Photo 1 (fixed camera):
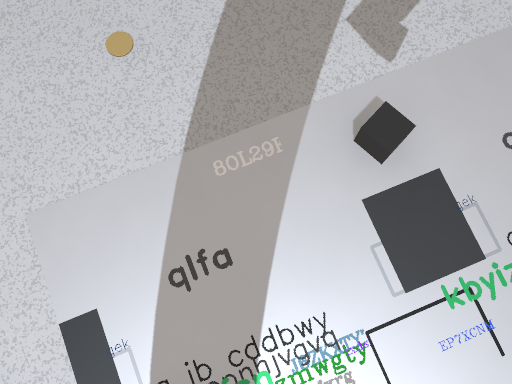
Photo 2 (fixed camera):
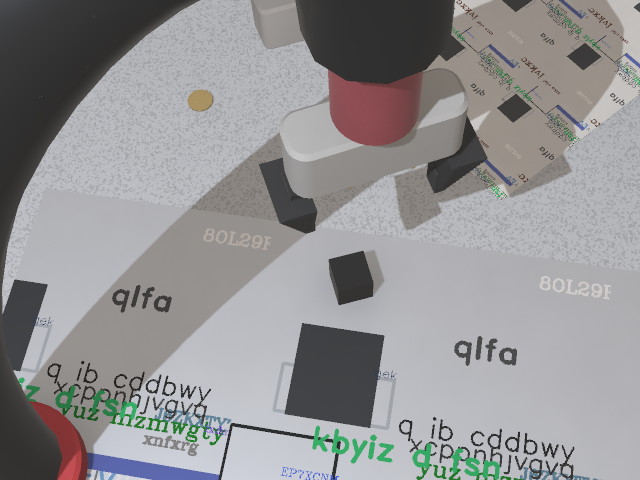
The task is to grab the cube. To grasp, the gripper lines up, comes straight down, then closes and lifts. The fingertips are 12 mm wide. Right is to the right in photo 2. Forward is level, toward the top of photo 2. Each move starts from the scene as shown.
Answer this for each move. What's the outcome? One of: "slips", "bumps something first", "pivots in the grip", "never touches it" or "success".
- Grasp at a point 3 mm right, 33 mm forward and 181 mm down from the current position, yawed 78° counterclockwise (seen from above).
success
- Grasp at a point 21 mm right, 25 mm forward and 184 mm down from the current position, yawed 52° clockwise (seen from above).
bumps something first
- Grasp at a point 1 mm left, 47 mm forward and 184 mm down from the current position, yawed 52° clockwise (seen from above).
slips
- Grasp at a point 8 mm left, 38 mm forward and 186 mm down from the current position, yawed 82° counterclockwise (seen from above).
success
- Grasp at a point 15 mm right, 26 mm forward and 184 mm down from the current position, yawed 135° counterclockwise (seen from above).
bumps something first
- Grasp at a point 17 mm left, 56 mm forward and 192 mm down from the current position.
bumps something first
